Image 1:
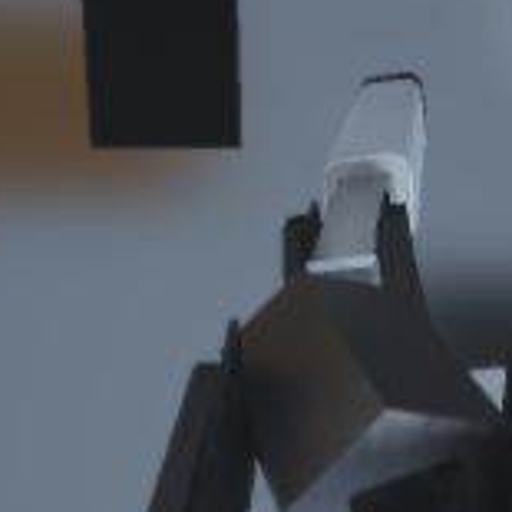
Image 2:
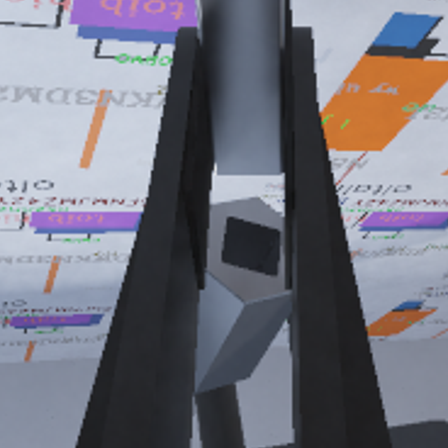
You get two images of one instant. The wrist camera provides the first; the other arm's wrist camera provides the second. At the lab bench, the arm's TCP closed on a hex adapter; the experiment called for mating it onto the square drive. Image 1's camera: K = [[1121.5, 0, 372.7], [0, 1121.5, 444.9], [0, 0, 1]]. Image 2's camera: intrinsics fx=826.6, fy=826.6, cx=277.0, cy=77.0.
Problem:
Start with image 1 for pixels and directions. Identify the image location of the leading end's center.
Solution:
(323, 365)

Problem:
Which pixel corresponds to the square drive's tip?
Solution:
(346, 296)

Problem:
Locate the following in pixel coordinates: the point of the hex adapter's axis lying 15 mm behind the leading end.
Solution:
(364, 434)

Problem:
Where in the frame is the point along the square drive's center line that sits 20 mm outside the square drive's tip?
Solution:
(332, 352)

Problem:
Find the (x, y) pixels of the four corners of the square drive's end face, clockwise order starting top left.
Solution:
(311, 270), (371, 263), (380, 321), (320, 328)

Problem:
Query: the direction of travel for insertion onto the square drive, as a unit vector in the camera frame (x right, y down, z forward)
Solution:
[0.06, -0.44, 0.90]

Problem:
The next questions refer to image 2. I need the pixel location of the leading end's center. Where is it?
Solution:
(252, 245)

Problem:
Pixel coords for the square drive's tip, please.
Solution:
(249, 151)

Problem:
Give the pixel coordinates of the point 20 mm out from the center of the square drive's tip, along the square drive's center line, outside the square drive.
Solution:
(252, 226)

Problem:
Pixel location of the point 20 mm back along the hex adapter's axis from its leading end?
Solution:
(218, 310)

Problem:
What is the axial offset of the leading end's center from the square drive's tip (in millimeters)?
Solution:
30

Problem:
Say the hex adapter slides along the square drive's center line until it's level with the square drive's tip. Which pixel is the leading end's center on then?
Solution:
(247, 138)

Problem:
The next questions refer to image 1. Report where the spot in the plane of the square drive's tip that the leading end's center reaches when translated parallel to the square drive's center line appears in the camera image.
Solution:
(345, 279)

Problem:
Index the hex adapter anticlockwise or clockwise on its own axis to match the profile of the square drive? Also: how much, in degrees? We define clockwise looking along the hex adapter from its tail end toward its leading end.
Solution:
5° clockwise

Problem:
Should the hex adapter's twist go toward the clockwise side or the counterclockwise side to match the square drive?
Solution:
clockwise

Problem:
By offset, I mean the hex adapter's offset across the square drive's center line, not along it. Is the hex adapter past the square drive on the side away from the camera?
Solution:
No

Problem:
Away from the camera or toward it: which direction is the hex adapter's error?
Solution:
Toward the camera.

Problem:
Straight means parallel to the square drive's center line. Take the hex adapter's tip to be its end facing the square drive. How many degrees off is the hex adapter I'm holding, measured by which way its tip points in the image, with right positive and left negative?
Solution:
-21°

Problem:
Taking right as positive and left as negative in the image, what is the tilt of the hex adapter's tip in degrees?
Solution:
-21°

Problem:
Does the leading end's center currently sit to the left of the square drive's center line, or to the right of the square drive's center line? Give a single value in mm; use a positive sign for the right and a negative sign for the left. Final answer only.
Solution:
-1
